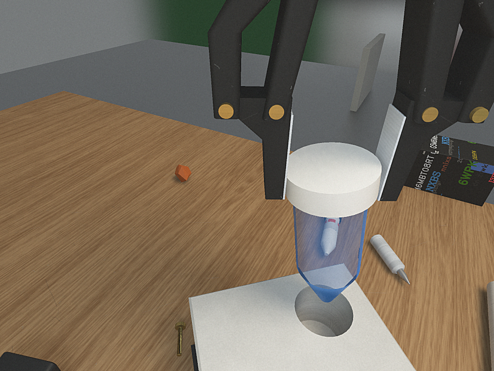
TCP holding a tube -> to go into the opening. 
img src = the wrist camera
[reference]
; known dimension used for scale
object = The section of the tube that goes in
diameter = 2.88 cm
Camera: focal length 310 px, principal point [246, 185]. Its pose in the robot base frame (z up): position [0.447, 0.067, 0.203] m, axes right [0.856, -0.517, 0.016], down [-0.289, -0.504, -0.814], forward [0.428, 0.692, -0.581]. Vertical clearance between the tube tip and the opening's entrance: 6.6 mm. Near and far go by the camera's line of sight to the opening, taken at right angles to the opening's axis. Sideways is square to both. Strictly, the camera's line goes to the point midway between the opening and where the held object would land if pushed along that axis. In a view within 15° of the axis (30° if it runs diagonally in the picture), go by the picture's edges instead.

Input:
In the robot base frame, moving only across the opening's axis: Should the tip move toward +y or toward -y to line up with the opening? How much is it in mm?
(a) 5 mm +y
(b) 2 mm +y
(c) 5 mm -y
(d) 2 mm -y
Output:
d

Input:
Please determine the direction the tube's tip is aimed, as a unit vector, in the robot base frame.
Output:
[0.12, -0.07, -0.99]

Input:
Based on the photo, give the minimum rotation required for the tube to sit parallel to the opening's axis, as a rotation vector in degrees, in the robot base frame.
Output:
[4, 7, 0]

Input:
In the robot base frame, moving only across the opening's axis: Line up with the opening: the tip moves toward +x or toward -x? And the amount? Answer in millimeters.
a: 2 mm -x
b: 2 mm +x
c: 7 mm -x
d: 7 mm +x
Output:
a

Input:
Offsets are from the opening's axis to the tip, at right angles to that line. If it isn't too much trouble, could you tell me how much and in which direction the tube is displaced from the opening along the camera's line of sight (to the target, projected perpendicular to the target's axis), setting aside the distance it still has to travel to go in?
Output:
3 mm away from the camera

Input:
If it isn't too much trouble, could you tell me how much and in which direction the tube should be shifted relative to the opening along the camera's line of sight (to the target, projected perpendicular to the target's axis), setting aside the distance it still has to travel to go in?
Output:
3 mm toward the camera

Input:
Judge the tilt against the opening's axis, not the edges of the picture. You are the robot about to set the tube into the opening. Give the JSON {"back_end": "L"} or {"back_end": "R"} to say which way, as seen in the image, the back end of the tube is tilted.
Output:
{"back_end": "L"}

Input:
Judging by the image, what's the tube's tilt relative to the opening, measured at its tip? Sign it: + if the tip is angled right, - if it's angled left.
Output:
7.5°

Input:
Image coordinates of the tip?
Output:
[326, 296]

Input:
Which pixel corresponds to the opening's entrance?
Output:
[323, 308]

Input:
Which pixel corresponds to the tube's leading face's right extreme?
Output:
[333, 298]

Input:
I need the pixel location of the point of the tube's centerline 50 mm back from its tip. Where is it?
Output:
[328, 224]

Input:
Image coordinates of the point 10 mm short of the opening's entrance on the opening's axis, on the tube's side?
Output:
[326, 297]

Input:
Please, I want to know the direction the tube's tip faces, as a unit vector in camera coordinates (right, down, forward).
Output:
[0.13, 0.81, 0.58]

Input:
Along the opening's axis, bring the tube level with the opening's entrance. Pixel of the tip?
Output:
[324, 303]
